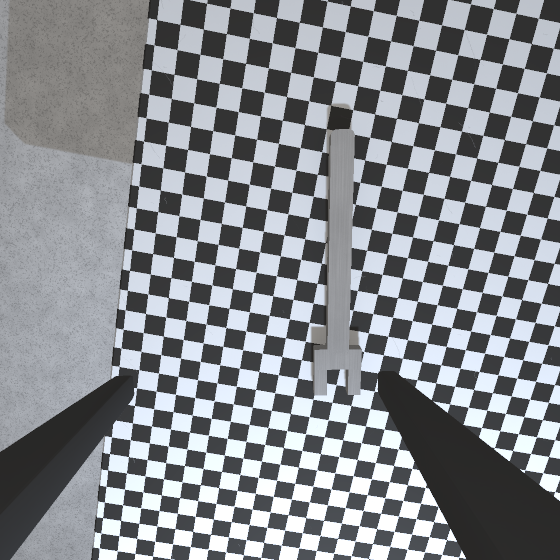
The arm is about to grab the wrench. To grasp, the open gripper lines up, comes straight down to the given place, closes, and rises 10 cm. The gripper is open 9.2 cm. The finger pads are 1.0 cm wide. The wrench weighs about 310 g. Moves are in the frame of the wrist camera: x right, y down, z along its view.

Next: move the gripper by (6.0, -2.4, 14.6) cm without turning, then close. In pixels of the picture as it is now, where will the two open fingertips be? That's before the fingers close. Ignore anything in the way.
(286, 300) and (404, 298)

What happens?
It's held firmly, and lifts cleanly.
